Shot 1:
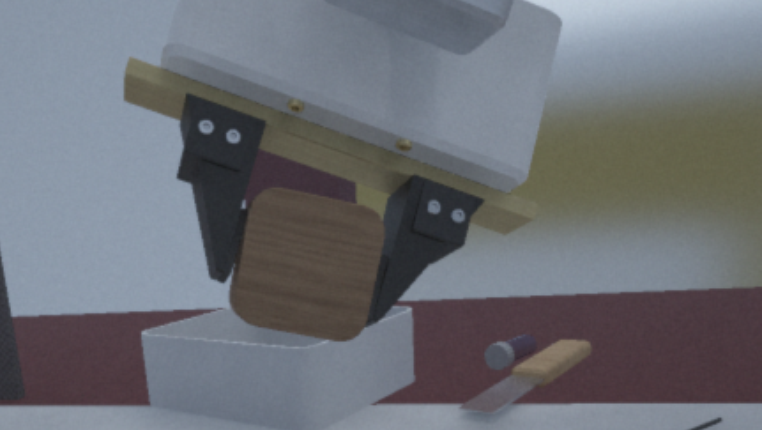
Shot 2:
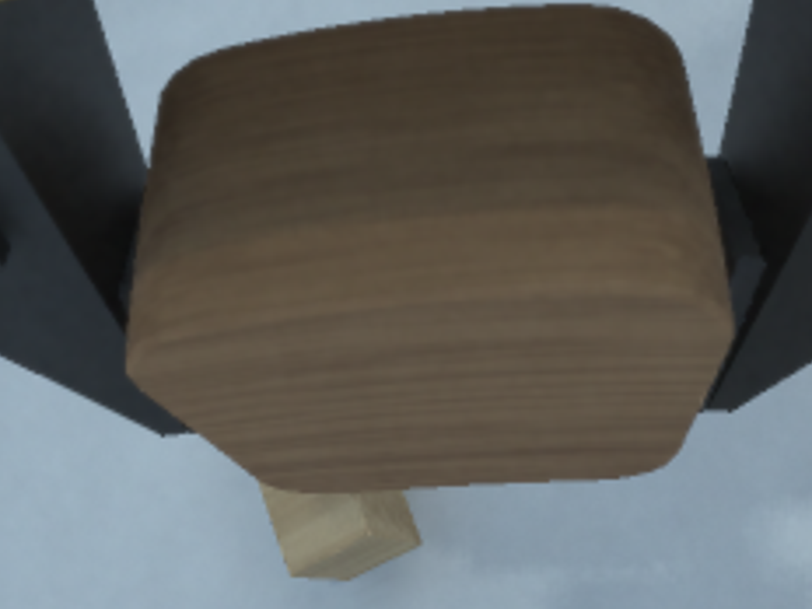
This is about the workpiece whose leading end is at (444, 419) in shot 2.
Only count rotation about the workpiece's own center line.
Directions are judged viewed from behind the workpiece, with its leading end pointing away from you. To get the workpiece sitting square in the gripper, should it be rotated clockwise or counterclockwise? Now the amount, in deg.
6° counterclockwise

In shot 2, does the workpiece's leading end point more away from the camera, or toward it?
toward
